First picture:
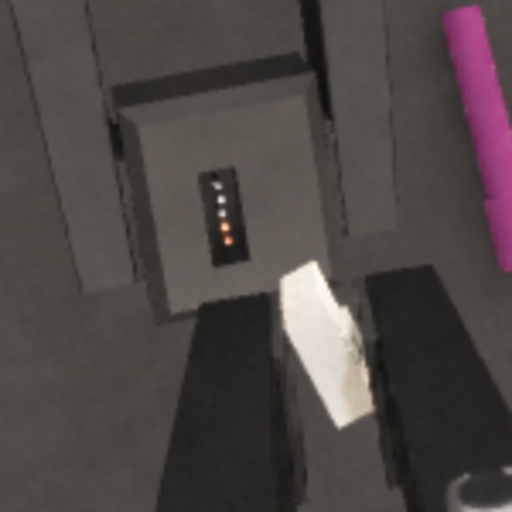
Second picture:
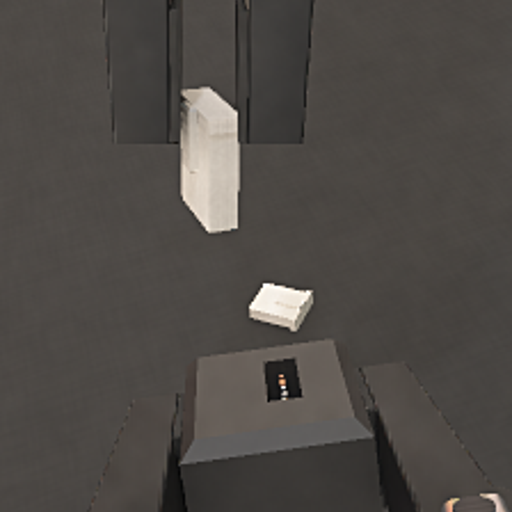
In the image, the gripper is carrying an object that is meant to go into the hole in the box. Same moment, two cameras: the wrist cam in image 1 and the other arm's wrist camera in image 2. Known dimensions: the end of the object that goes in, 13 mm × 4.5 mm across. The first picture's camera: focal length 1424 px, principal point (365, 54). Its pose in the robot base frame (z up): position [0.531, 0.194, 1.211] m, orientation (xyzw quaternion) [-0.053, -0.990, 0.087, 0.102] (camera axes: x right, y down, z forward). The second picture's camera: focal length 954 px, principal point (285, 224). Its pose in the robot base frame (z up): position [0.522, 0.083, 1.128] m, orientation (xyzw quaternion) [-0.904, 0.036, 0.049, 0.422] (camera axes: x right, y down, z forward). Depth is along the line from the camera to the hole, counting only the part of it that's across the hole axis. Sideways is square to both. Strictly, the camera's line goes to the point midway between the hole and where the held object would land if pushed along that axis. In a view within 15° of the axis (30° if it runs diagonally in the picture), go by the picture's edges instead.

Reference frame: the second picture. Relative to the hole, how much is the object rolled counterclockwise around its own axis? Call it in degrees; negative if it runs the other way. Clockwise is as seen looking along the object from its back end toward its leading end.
18.4
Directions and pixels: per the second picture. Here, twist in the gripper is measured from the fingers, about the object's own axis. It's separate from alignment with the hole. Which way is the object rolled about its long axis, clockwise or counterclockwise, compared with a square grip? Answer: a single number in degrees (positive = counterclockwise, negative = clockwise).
18.4
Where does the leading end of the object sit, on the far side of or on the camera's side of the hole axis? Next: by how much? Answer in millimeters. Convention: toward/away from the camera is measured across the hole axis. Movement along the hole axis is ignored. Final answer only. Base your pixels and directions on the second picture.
5.7 mm to the far side
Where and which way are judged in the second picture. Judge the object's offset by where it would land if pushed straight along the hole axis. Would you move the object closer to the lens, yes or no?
Yes
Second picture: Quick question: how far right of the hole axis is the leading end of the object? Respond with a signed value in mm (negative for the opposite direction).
-7.5
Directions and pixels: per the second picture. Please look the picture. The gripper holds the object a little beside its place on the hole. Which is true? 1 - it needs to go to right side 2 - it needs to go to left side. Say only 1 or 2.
1
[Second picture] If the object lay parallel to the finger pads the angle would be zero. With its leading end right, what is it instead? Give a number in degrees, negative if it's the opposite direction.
0.0
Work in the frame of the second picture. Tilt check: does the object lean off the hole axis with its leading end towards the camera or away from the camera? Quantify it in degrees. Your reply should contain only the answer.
8.6 deg away
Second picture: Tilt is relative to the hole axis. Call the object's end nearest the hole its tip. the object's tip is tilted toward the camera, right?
no
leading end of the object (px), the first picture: (322, 316)
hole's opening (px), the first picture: (224, 217)
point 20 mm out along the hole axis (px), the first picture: (245, 268)
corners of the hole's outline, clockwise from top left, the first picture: (197, 173), (235, 165), (250, 260), (213, 268)
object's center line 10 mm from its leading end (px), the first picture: (325, 339)
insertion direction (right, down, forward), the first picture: [-0.23, -0.20, 0.95]
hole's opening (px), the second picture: (282, 378)
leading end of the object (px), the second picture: (209, 214)
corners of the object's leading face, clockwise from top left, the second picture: (182, 200), (209, 196), (237, 230), (208, 234)
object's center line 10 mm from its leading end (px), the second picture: (209, 153)
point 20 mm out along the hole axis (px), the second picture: (265, 258)
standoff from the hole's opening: 26.3 mm
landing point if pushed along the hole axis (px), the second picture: (232, 370)
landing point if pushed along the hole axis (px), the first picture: (284, 244)
